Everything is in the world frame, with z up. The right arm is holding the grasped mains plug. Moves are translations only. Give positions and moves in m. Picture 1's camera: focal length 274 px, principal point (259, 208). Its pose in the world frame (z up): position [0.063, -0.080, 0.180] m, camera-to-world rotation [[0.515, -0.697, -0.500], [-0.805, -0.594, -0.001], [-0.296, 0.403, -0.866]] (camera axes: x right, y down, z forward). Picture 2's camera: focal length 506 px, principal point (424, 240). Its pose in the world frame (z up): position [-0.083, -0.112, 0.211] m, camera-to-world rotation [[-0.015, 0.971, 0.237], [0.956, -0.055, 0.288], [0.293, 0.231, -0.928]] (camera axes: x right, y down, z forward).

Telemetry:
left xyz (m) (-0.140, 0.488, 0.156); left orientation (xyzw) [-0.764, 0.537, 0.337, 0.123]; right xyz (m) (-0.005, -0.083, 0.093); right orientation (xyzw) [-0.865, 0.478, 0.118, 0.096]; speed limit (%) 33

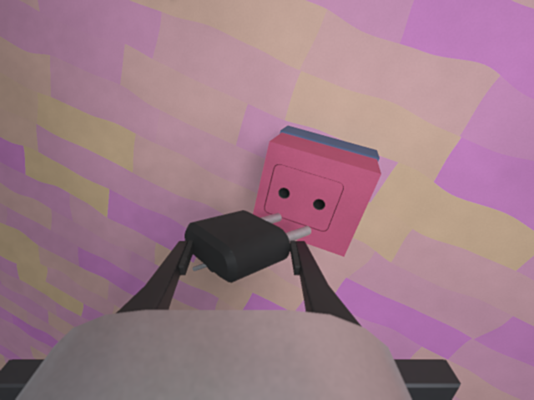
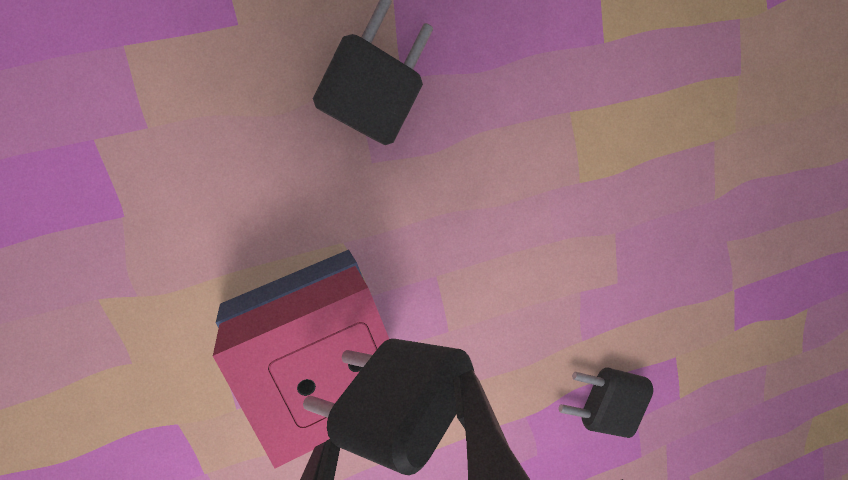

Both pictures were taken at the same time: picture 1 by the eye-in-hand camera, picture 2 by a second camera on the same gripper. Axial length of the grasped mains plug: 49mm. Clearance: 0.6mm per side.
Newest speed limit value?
33%
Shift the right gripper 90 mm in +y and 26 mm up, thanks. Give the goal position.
(-0.005, 0.007, 0.119)
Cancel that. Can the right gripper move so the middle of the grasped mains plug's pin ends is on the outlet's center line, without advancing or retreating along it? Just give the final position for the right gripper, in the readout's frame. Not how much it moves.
(0.002, -0.080, 0.093)
